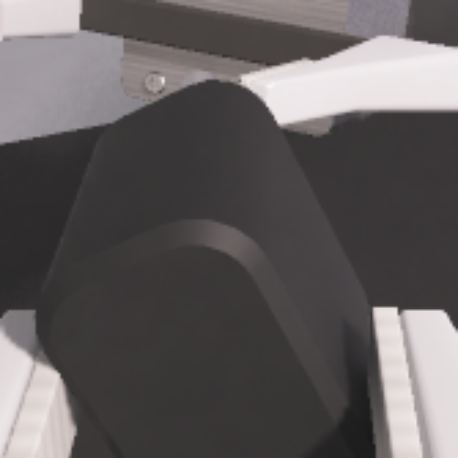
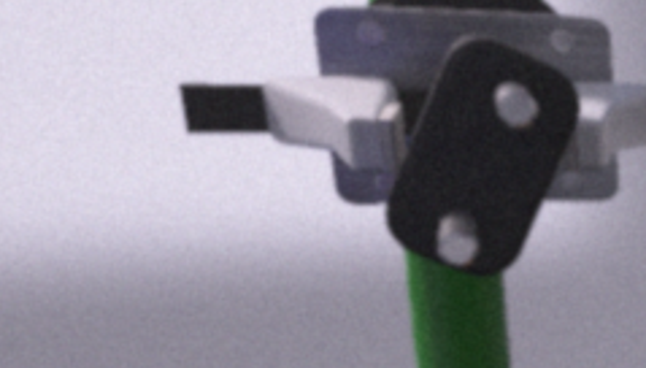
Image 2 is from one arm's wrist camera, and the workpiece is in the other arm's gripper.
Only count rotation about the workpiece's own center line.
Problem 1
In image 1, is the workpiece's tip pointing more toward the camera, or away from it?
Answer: Away
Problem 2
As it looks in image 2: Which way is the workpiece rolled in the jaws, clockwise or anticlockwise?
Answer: Clockwise
